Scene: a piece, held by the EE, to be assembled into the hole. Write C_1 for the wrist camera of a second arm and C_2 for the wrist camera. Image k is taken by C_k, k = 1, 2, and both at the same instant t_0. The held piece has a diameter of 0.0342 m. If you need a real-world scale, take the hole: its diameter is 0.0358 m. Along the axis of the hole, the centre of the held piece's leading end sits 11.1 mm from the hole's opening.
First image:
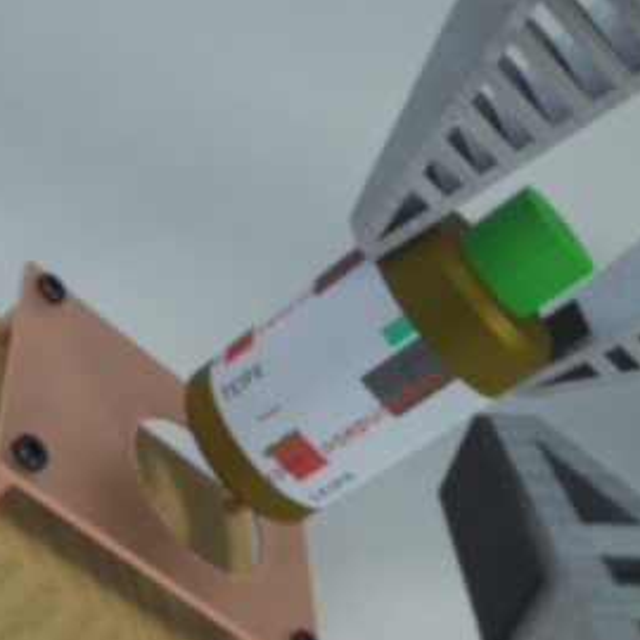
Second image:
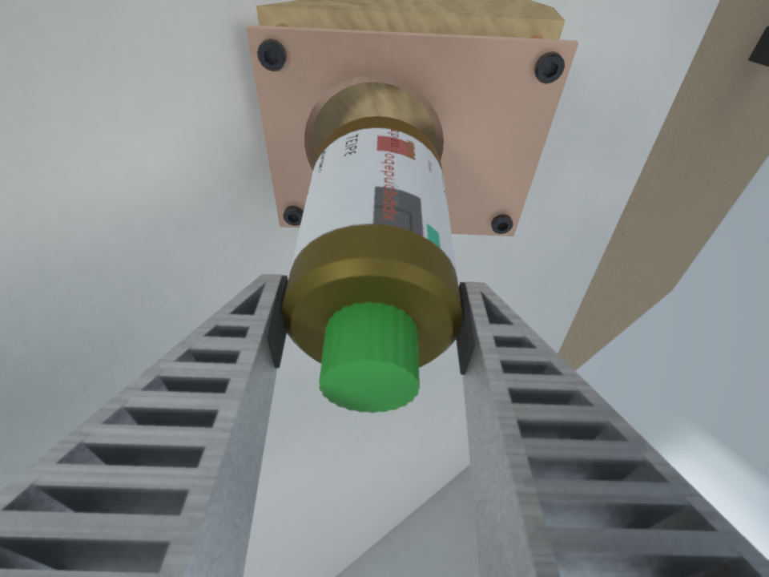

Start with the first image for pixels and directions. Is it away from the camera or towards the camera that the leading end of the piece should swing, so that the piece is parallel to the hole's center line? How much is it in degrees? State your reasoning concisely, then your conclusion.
Leading end at (241, 450)
50 mm back along its center line: (470, 290)
If it were straight, that would be at (469, 290)
The difference has a component of 0.1 px away from the camera
At about 1.34 px/mm, that's 0.1 / 1.34 = 0.1 mm
Its tail end leans asin(0.1 / 50) = 0° that way
Final answer: 0 deg
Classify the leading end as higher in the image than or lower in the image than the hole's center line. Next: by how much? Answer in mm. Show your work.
Leading end at (241, 450), hole at (204, 490)
Gap along the axis ≈ 11.1 mm
Pushed straight in, it lands at (198, 480)
Its miss has a component of 11.6 px up in the image
Scale that way ≈ 5.19 px/mm
Offset = 11.6 / 5.19 = 2.2 mm
Final answer: Higher, 2.2 mm
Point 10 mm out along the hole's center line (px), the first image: (242, 463)
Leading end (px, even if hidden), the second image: (378, 174)
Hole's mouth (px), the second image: (373, 148)
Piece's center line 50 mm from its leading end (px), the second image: (372, 315)
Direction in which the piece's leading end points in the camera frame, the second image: [0.02, -0.74, 0.67]
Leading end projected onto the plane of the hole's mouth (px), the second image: (379, 153)
